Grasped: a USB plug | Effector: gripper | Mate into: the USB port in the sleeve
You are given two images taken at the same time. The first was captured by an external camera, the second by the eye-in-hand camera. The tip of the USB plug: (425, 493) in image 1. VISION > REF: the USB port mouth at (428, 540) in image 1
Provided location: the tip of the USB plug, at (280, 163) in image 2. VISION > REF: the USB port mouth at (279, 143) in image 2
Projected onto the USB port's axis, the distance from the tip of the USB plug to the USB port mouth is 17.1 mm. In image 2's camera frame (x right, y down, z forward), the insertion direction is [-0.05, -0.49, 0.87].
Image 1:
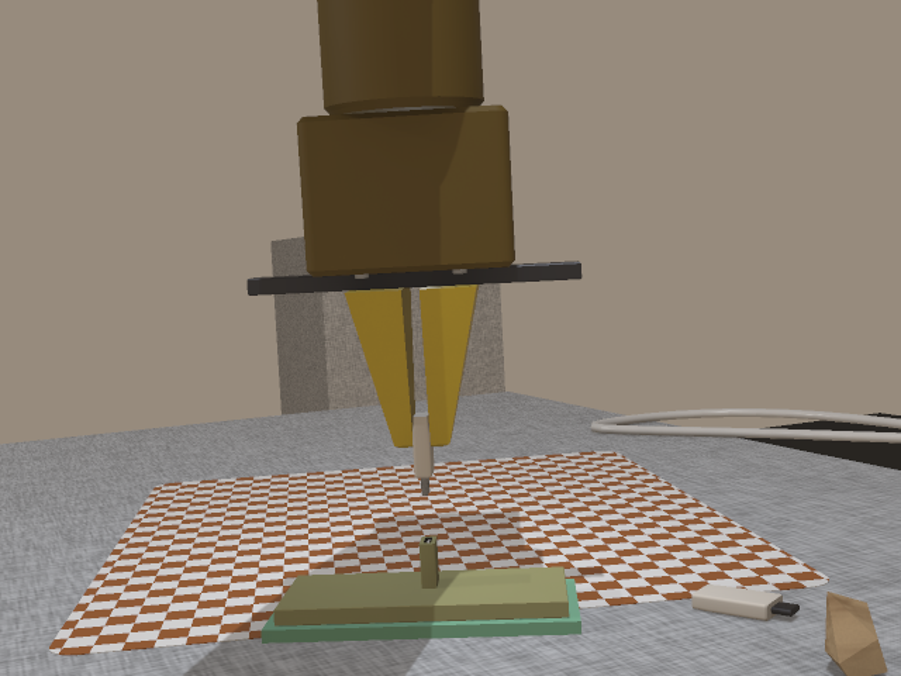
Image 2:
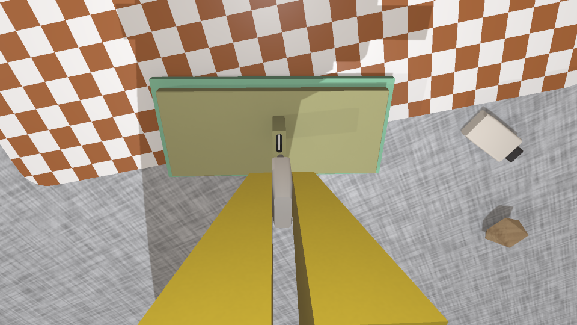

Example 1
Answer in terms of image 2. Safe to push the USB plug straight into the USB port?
Yes. It's lined up and straight, so push it straight in.
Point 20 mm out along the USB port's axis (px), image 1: (425, 485)
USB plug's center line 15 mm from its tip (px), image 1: (423, 452)
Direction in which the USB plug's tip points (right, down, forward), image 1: [0.05, 1.00, 0.07]
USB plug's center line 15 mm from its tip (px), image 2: (281, 186)
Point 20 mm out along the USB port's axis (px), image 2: (280, 168)
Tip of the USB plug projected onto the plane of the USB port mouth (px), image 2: (279, 143)
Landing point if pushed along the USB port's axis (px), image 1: (428, 540)
